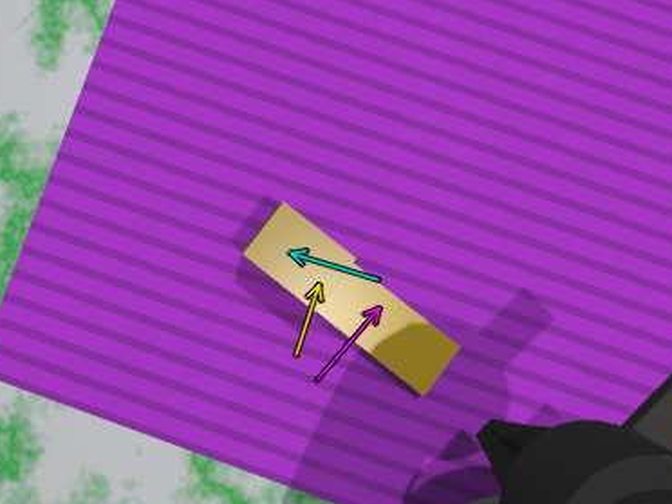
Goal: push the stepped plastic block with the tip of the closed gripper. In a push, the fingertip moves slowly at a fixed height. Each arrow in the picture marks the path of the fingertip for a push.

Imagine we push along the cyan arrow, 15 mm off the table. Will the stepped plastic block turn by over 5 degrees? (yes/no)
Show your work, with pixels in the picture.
The push goes from [378, 279] to [290, 253].
In the picture, it goes mostly left.
The center of mass is at [323, 277].
The push's line passes above the center of mass.
Pushing left, above the center of mass, turns it counterclockwise.
Answer: yes
